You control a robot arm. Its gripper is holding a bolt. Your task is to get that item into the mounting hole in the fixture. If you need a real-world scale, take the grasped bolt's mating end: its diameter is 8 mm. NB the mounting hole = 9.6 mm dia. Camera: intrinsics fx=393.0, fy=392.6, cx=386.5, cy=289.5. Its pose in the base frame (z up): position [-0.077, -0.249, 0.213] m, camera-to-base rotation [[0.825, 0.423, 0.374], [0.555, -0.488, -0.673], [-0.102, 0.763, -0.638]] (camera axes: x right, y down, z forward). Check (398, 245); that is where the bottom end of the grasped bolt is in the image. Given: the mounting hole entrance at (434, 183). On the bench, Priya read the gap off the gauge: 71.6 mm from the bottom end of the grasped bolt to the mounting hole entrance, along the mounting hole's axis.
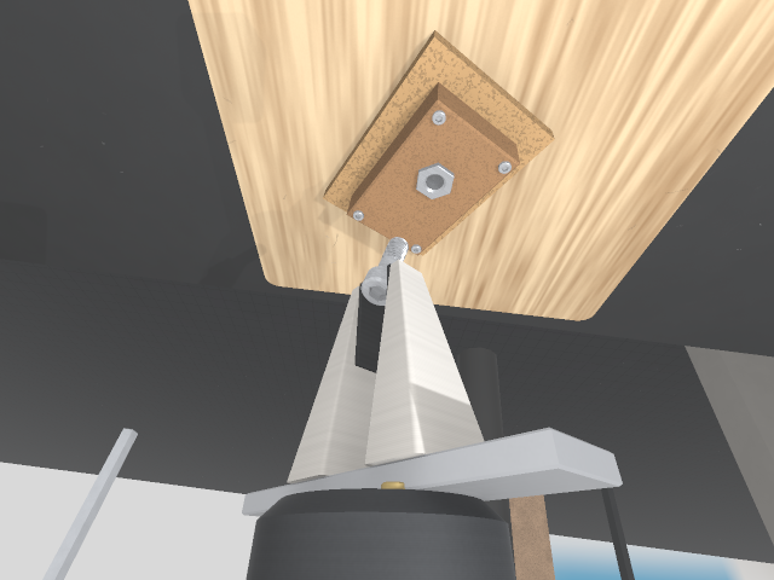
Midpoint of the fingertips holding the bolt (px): (386, 279)
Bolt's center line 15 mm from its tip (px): (388, 269)
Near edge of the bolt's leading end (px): (399, 236)
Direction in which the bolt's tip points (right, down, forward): [0.26, -0.64, 0.72]
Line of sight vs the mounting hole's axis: 35°
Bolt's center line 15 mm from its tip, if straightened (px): (395, 274)
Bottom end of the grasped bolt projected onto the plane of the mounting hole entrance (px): (410, 145)
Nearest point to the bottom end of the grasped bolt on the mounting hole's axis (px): (430, 284)
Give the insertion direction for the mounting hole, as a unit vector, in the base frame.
[0.00, 0.00, -1.00]
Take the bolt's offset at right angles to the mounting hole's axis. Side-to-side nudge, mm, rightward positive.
13.8 mm
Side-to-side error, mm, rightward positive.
-13.8 mm
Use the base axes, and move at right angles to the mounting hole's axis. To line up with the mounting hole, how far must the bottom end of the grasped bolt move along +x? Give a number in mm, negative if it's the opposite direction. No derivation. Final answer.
+23.3
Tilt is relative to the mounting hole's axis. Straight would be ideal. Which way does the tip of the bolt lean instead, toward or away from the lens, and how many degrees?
Away from the lens, 8°
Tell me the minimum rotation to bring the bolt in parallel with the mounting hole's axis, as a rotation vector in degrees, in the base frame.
[2, 12, 0]
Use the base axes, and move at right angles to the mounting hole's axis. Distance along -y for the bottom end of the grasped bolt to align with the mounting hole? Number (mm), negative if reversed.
+9.9
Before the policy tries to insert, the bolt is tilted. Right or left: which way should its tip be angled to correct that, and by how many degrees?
Left, 9 degrees
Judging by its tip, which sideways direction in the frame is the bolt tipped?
Right
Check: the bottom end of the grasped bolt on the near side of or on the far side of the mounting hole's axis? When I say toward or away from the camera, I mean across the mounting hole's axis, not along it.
Near side
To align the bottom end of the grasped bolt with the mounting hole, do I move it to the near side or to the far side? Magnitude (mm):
Far side, 21.2 mm
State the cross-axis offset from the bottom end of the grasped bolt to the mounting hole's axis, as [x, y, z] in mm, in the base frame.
[23.3, -9.9, 0.0]
